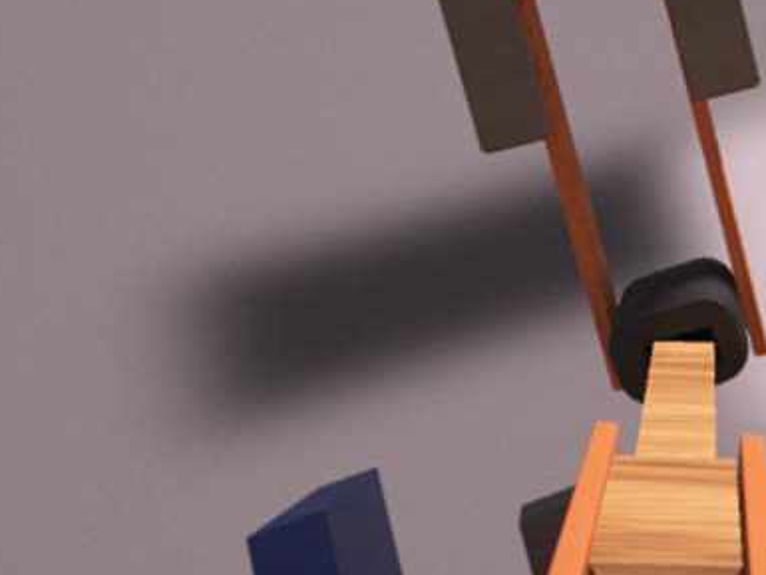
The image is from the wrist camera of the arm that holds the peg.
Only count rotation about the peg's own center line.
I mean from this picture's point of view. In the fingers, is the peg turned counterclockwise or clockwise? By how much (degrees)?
3° counterclockwise
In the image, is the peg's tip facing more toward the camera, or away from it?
away
